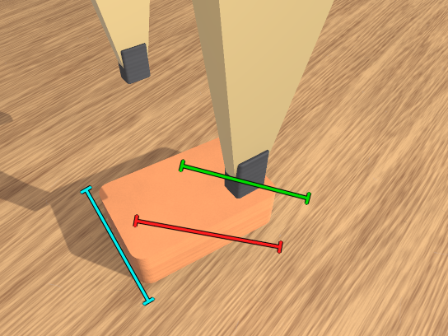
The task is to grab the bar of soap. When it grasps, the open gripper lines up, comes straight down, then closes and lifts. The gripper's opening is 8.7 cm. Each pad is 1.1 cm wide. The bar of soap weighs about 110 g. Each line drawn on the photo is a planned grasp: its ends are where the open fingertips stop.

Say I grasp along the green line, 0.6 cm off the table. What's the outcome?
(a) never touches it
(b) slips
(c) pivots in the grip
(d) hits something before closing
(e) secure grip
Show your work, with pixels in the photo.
Open fingertips: [181, 165] and [307, 198]
Way in: clear.
The fingers overlap it by 2.1 cm from their tips.
They meet a corner or a slope.
That's too steep for friction to hold.
Answer: b
